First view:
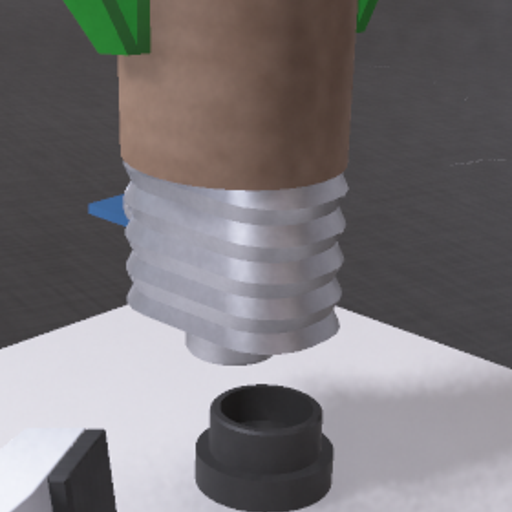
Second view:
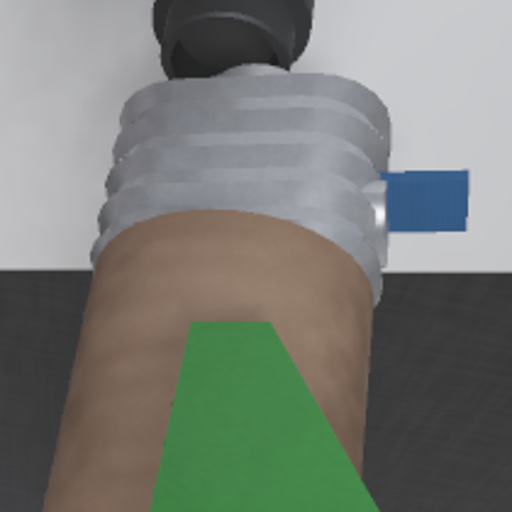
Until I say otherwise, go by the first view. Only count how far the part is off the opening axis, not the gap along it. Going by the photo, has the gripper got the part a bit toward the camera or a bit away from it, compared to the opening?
A bit away from the camera, 2 mm.

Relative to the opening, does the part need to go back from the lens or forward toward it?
Forward toward the lens, 2 mm.

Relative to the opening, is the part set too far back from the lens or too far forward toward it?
Too far back from the lens, 2 mm.

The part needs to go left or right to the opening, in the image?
Right

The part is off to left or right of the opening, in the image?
Left
